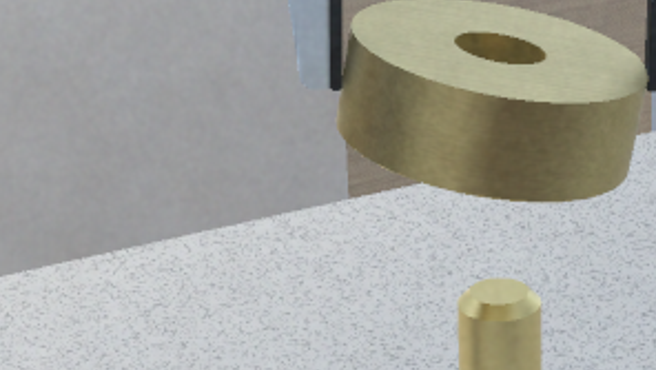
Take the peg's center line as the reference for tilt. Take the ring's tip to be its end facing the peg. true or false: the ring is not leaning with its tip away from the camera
true
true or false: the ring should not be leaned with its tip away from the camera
false
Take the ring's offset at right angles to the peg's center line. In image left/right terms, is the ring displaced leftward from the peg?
Yes
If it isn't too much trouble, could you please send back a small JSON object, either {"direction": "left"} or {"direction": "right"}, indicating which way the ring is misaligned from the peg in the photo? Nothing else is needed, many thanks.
{"direction": "left"}
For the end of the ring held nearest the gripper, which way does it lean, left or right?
right
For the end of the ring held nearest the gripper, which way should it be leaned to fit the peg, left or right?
left
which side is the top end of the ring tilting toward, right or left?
right
